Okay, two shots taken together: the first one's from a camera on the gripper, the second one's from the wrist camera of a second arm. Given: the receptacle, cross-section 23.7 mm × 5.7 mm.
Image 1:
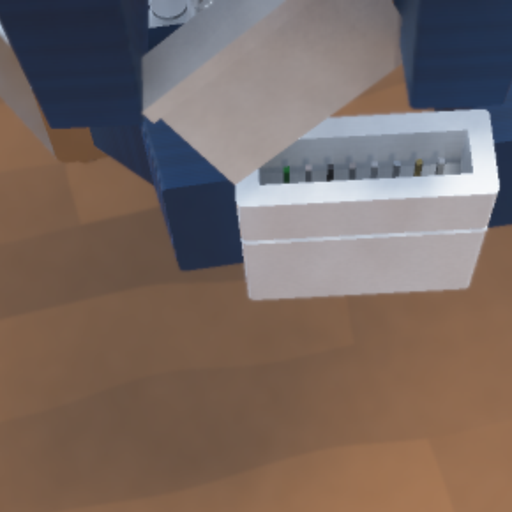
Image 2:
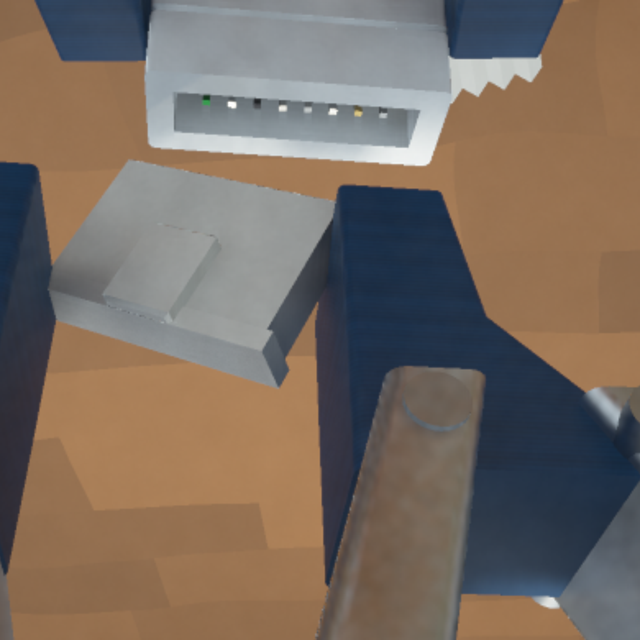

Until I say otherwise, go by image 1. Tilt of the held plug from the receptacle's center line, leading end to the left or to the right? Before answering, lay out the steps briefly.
Leading end at [317, 104]
10 mm back along its center line: [271, 49]
If it were straight, that would be at [317, 38]
The difference has a component of 46.0 px to the left
At about 10.63 px/mm, that's 46.0 / 10.63 = 4.3 mm
Its back end leans asin(4.3 / 10) = 25° that way, so its leading end points to the right
=> Right
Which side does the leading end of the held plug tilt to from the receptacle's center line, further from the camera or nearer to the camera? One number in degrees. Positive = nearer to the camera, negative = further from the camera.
-4
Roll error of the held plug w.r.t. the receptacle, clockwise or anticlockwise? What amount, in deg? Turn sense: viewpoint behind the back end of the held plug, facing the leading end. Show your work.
Across its leading end, its midline runs from [228, 169] to [411, 34]
Matched to the receptacle, that would run from [220, 137] to [423, 67]
So it's rolled about 21° anticlockwise
=> Anticlockwise, 21°
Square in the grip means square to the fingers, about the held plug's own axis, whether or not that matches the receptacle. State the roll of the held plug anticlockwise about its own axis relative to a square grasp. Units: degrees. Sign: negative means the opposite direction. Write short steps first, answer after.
Across its leading end, its midline runs from [228, 169] to [411, 34]
Square in the fingers, that would run from [220, 137] to [423, 67]
So it's rolled about 21° anticlockwise
=> 21
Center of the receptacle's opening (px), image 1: [364, 157]
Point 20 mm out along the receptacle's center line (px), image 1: [374, 35]
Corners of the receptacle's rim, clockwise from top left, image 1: [257, 141], [468, 129], [473, 173], [259, 185]
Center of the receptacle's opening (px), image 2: [295, 121]
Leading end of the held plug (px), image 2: [238, 196]
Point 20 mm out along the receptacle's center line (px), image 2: [293, 297]
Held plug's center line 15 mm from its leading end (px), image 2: [157, 321]
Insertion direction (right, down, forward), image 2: [0.01, -0.91, 0.42]
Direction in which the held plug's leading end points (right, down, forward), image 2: [0.45, -0.80, 0.40]
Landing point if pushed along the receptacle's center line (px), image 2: [241, 115]
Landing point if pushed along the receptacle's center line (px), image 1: [317, 157]
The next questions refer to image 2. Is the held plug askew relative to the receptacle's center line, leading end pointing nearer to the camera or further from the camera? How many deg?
0°
